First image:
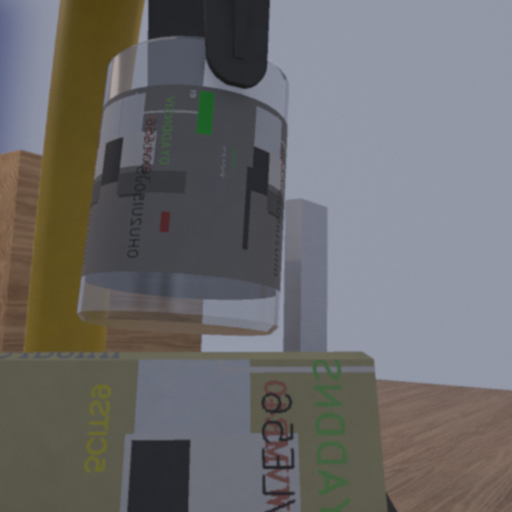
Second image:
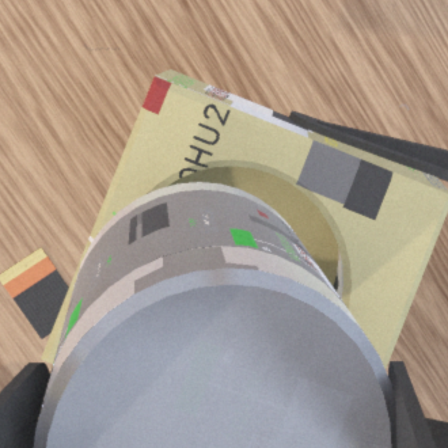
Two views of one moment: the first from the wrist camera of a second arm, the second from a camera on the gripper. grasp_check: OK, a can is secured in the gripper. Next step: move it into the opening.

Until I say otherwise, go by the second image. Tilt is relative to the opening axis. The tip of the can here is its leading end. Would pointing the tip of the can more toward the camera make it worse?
No
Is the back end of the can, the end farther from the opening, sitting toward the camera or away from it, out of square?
Toward the camera
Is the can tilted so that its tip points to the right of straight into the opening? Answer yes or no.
no
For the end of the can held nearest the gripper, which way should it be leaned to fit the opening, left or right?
left
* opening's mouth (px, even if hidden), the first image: (183, 383)
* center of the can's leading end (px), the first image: (178, 328)
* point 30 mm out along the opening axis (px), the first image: (187, 276)
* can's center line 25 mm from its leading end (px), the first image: (185, 244)
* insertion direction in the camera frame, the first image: [0.01, 0.92, -0.40]
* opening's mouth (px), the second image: (230, 281)
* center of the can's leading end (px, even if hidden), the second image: (195, 300)
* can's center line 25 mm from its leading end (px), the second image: (201, 336)
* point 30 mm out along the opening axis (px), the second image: (220, 320)
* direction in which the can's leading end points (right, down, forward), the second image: [-0.15, 0.02, 0.99]
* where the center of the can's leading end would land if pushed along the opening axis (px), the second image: (202, 280)
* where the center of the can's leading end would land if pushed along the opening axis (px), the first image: (176, 386)
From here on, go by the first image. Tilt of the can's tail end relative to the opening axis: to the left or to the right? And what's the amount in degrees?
3° right
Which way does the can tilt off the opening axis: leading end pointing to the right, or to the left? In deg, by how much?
3° left
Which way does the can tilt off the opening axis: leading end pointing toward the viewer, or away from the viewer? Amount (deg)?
9° away
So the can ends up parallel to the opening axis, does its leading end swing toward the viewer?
yes
